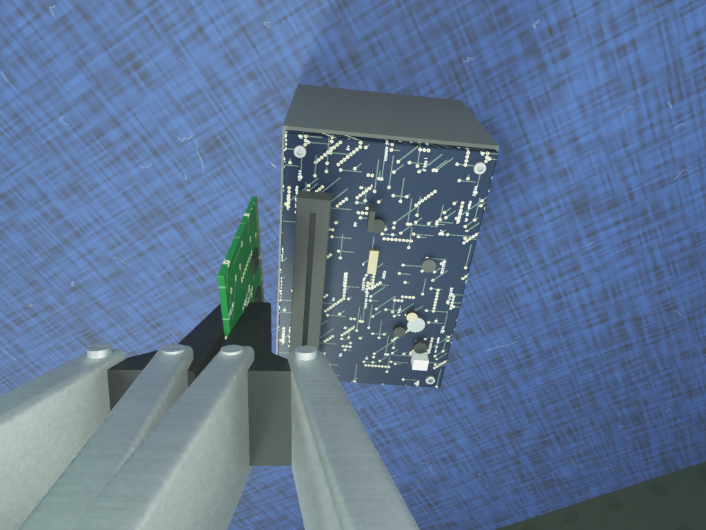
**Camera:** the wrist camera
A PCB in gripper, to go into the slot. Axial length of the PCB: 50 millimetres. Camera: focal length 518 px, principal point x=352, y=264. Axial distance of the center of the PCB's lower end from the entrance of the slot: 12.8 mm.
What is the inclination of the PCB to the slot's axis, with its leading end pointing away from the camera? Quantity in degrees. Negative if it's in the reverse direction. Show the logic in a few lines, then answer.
If it were straight, the PCB would be seen about 34° from end-on
It's seen about 33° from end-on
Its back end leans 34 - 33 = 1° towards the camera, so its leading end points away from the camera
Answer: +1

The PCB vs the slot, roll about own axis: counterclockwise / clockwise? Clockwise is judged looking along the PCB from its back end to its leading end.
counterclockwise

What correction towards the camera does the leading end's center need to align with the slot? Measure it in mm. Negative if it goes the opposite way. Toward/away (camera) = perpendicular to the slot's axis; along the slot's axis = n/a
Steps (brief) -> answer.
Leading end at x=261, y=285, slot at x=308, y=291
Gap along the axis ≈ 12.8 mm
Pushed straight in, it lands at x=265, y=266
Its miss has a component of 18.2 px towards the camera
Scale that way ≈ 2.25 px/mm
Offset = 18.2 / 2.25 = 8.1 mm
Answer: -8.1

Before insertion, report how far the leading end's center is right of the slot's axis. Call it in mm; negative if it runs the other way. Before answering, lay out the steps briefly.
Leading end at x=261, y=285, slot at x=308, y=291
Gap along the axis ≈ 12.8 mm
Pushed straight in, it lands at x=265, y=266
Its miss has a component of 46.0 px left
Scale that way ≈ 2.69 px/mm
Offset = 46.0 / 2.69 = 17.1 mm
Answer: -17.1

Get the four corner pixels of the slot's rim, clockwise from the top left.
x=310, y=214, x=316, y=215, x=306, y=357, x=301, y=356

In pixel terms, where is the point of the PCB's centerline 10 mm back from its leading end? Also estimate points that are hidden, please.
x=256, y=300

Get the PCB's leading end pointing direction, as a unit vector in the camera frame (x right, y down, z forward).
[-0.01, -0.49, 0.87]

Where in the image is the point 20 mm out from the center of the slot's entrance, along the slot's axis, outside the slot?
x=304, y=323

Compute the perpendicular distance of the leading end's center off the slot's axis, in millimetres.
18.9 mm
